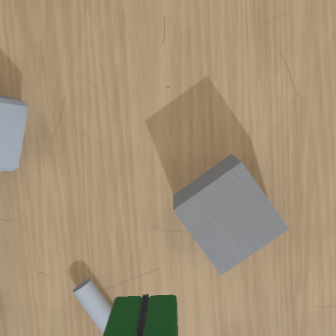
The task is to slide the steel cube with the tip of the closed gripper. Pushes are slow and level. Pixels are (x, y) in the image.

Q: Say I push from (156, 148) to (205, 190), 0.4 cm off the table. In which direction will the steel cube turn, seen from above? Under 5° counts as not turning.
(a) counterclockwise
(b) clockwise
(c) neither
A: c
